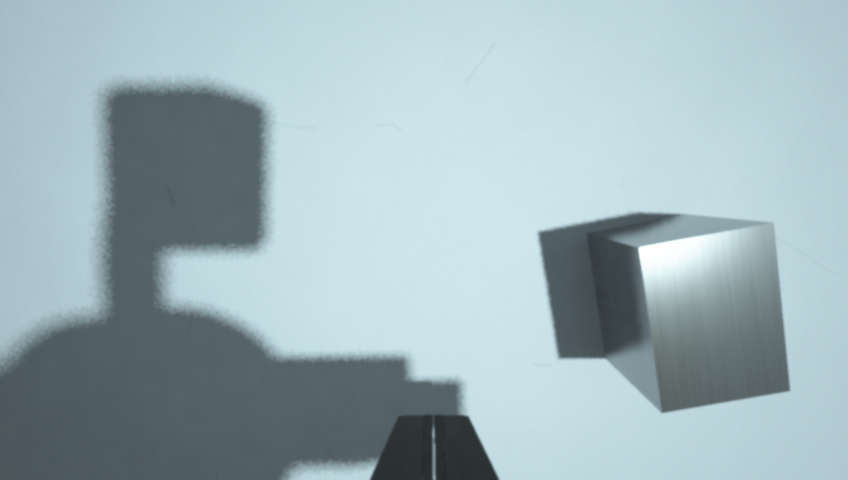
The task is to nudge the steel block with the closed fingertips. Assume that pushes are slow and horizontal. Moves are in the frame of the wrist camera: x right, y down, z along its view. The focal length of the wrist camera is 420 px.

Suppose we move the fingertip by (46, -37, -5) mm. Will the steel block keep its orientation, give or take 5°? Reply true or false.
false

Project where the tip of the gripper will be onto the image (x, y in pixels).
(650, 257)

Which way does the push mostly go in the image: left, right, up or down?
right

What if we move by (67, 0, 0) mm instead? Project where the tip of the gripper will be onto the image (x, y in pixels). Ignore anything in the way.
(731, 421)

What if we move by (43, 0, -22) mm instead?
(683, 475)
